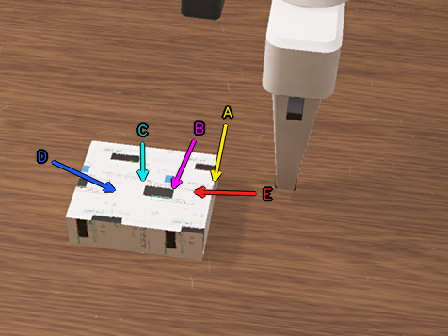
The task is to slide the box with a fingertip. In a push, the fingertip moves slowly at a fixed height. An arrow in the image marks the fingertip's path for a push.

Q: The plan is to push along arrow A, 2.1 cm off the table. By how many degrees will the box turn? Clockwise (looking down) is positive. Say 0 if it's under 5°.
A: 19

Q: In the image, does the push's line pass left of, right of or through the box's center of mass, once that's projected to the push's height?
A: Right of it

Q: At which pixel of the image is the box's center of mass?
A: [145, 199]

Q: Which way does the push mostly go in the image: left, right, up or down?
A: down

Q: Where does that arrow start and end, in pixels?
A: From [225, 125] to [214, 179]
